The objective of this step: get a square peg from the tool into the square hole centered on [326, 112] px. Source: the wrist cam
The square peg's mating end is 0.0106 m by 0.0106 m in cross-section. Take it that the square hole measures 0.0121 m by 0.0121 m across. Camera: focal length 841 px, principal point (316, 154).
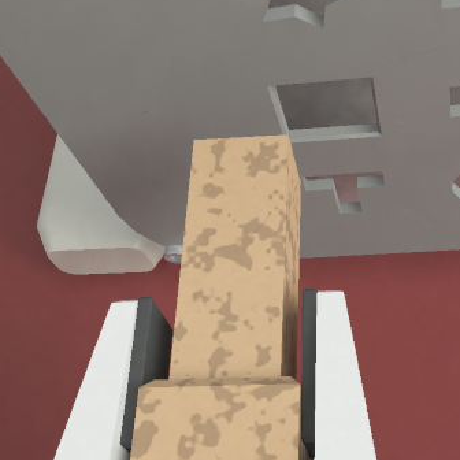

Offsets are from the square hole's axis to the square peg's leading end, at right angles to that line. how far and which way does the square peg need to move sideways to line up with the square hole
9.2 mm right
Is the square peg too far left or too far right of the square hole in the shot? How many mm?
Left, 9.2 mm
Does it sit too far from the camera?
No.
